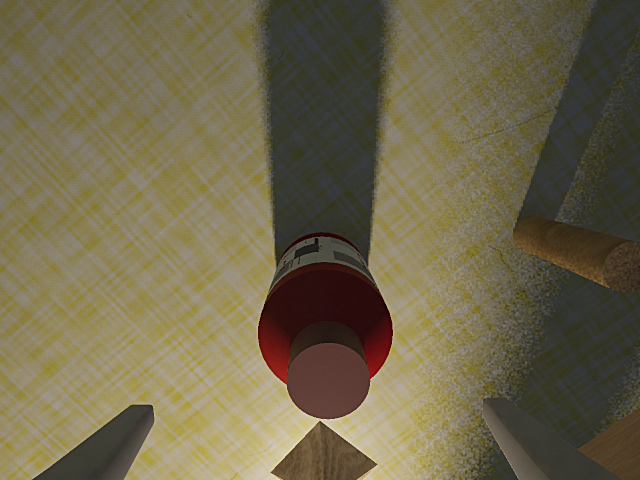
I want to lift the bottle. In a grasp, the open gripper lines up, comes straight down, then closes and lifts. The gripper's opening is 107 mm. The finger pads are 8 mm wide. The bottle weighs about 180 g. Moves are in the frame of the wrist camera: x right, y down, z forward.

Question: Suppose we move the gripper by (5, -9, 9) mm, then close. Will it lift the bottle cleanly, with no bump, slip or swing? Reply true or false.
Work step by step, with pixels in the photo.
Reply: Open fingertips: (179, 377) and (486, 371)
Their height above the table: 117 mm
Way in: clear.
The fingers overlap it by 6 mm from their tips.
Width at the pads: 27 mm
Once gripped, the pads press on it head-on.
Weight: about 180 g
Center of mass: (323, 305), 1 mm horizontally from the middle of where it's gripped
The pads can hold that.
Answer: true
